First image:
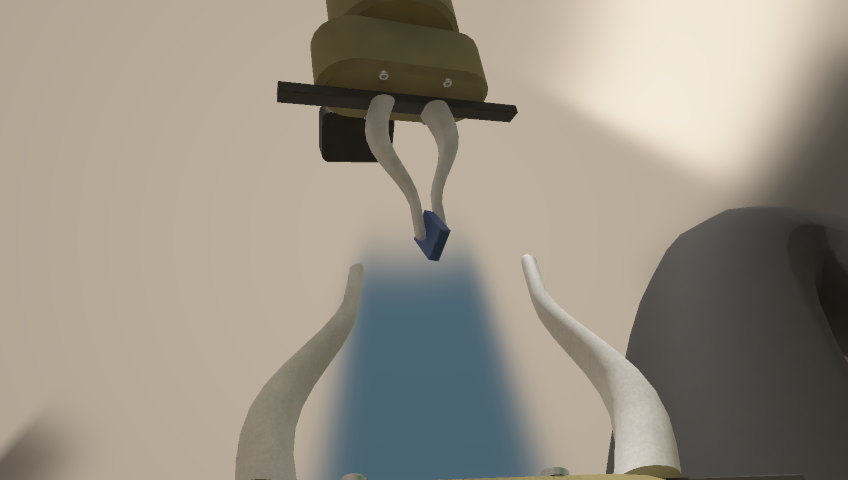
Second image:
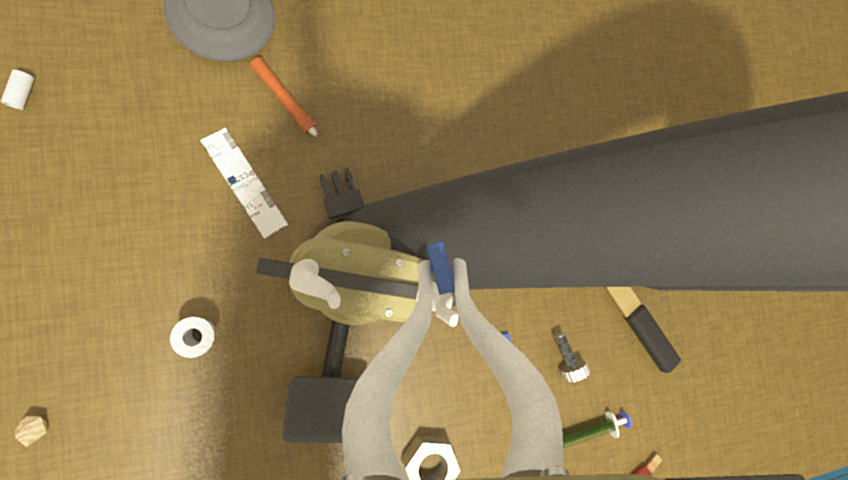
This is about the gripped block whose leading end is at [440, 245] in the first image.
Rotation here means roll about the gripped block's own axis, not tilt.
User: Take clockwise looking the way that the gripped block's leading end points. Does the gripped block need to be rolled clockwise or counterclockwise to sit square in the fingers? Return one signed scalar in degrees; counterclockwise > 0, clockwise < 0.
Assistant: -11
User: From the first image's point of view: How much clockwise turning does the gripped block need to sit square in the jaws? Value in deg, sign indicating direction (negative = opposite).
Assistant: -11
